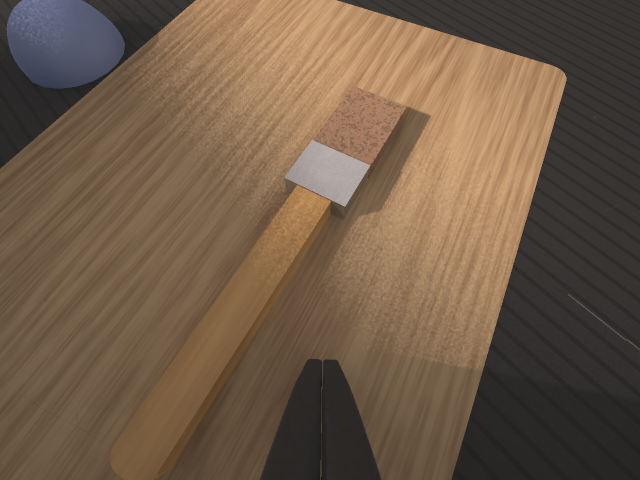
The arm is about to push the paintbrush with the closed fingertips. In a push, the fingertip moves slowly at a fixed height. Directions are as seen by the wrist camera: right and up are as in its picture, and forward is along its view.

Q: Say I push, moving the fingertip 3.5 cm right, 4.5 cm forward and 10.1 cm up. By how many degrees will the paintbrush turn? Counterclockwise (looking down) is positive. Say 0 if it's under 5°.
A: 0

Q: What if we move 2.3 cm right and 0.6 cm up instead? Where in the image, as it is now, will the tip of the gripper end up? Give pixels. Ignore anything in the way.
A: (383, 356)
